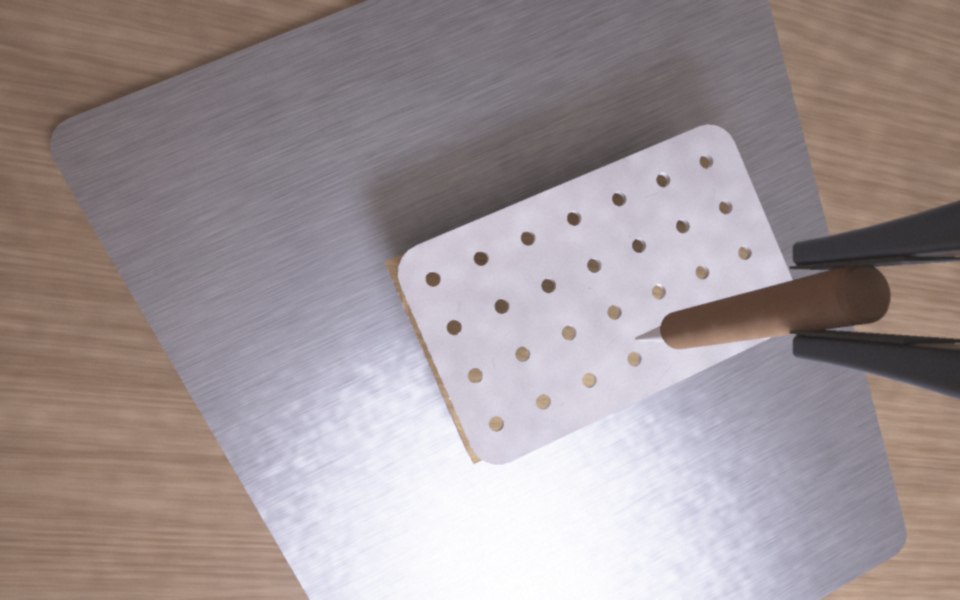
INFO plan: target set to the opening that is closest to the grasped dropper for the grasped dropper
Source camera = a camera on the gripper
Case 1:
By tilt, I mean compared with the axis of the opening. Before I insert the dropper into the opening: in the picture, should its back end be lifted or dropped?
Dropped
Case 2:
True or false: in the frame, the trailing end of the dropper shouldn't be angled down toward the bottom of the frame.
False
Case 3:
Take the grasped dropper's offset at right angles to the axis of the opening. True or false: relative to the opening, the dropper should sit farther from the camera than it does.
False
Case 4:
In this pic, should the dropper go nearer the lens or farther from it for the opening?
Nearer
